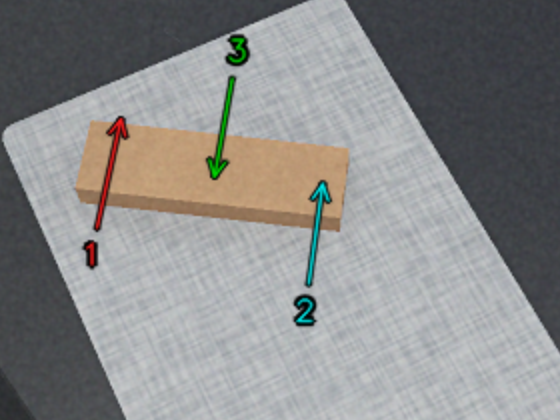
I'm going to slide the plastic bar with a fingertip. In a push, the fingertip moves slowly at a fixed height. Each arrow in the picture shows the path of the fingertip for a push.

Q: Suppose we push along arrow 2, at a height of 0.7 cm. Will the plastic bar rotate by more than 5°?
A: Yes.
